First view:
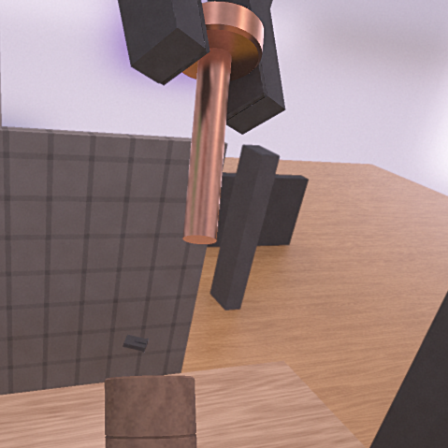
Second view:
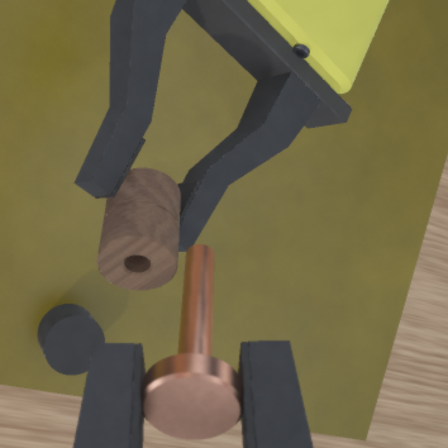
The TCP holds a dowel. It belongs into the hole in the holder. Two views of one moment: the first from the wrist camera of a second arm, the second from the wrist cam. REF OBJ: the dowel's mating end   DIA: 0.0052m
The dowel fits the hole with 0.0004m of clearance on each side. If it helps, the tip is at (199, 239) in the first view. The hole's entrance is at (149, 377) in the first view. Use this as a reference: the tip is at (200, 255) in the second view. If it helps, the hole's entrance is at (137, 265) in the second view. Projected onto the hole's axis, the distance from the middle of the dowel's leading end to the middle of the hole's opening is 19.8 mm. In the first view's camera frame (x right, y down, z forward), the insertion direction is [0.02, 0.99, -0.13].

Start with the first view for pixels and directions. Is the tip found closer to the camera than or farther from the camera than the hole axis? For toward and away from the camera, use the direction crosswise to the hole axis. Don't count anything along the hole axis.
Closer

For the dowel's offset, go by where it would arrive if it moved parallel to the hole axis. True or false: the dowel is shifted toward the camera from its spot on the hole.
True

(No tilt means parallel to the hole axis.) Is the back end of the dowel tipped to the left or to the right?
right

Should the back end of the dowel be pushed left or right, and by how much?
Left, 7°

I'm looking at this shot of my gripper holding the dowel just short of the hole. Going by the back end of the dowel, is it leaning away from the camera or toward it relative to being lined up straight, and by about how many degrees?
Toward the camera, 3°
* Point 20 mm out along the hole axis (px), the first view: (147, 281)
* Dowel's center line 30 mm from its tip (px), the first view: (215, 54)
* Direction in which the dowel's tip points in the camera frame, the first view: [-0.09, 0.99, -0.07]
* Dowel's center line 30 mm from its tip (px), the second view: (192, 389)
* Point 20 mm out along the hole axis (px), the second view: (129, 338)
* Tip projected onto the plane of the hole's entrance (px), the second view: (200, 183)
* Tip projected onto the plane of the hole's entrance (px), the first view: (204, 367)
